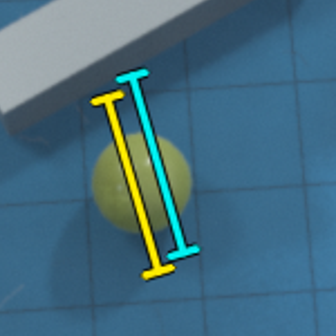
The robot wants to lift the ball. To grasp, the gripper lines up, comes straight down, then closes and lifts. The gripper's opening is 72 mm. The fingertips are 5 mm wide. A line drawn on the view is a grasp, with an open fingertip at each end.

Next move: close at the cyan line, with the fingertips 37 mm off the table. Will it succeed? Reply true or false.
false
